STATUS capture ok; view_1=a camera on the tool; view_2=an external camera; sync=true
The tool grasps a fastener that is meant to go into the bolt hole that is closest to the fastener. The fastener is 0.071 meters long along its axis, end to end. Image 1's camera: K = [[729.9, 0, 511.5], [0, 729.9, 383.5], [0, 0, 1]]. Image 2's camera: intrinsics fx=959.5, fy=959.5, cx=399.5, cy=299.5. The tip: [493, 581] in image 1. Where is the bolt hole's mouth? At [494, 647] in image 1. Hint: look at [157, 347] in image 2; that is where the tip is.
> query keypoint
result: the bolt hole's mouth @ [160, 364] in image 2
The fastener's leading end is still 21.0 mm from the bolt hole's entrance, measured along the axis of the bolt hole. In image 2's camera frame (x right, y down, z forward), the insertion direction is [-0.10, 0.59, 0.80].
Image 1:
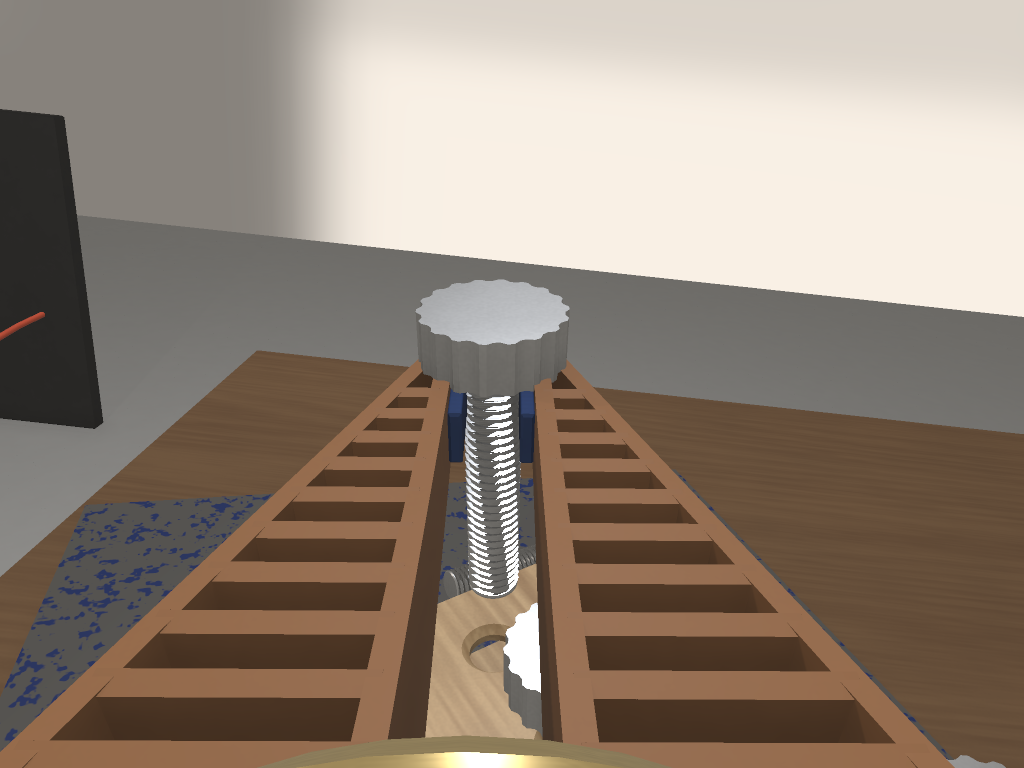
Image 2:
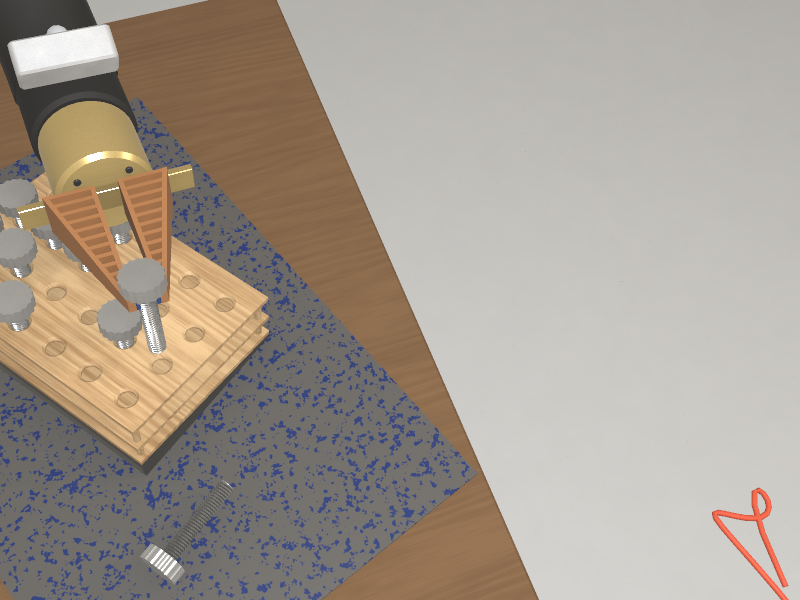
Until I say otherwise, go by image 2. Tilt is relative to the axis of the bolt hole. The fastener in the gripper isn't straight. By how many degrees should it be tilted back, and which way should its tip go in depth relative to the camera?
5°, tip away from the camera
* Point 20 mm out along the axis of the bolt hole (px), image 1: [493, 584]
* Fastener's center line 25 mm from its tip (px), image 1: [493, 499]
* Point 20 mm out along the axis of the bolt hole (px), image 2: [157, 348]
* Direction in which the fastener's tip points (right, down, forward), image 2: [-0.05, 0.65, 0.76]
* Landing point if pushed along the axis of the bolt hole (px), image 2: [160, 364]
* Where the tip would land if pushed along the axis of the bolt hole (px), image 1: [494, 647]

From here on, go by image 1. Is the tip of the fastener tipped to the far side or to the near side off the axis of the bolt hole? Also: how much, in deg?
5° to the far side
